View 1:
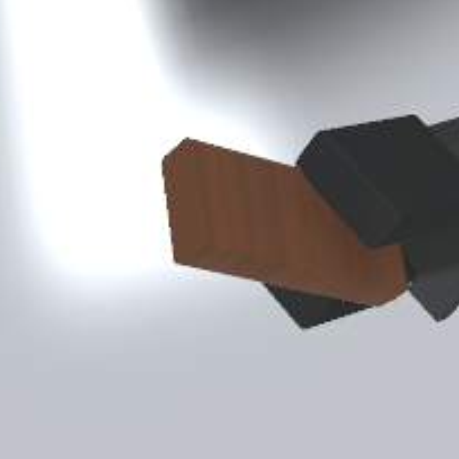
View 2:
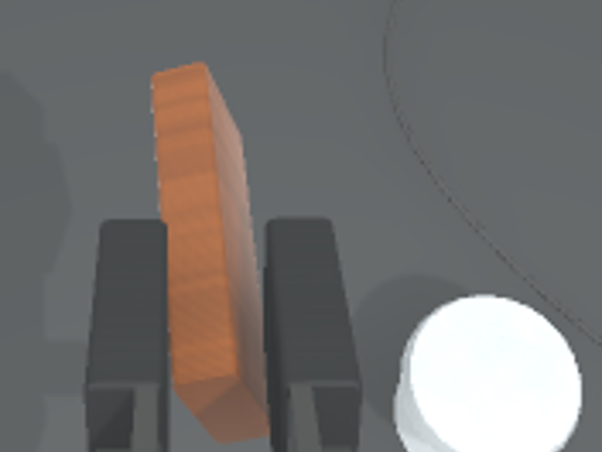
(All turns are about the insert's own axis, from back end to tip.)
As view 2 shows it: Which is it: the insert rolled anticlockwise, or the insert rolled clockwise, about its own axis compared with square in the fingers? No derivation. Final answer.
Anticlockwise
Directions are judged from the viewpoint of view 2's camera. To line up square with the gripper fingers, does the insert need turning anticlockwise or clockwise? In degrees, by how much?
17° clockwise
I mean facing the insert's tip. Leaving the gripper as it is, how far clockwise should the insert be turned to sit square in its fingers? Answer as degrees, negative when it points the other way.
-17
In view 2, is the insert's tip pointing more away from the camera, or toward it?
Away
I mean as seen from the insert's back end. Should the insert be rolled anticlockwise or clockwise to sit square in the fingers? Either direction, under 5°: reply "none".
Clockwise
